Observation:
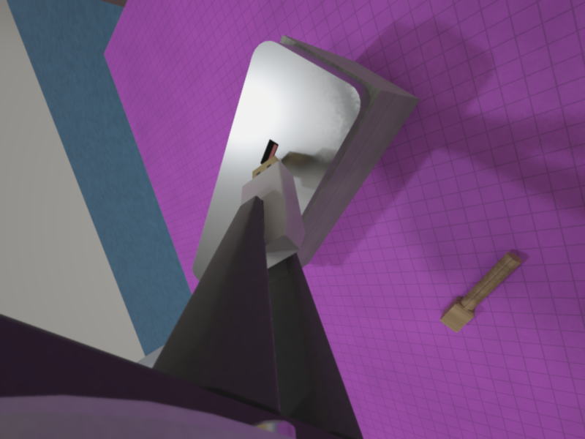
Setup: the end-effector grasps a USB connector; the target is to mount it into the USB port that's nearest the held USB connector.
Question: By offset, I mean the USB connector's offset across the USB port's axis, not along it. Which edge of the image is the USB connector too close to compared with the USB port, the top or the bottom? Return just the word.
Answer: bottom
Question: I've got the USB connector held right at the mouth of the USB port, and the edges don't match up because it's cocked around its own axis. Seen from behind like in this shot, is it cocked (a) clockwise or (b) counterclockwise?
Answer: a
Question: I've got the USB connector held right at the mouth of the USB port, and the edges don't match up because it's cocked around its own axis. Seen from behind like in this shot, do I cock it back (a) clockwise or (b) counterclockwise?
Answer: b
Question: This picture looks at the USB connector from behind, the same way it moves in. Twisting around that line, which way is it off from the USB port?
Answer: Clockwise.
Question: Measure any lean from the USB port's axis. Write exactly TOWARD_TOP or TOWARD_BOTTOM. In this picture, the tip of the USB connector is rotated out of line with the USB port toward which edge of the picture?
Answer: TOWARD_TOP
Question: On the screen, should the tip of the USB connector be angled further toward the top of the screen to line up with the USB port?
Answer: No
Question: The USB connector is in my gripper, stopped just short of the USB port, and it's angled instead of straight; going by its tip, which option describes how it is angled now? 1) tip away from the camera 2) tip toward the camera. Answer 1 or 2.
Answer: 1
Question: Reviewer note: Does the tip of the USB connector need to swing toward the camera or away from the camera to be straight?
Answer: The tip needs to swing 20.4° toward the camera.
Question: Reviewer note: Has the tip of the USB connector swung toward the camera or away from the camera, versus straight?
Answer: The tip has swung 20.4° away from the camera.
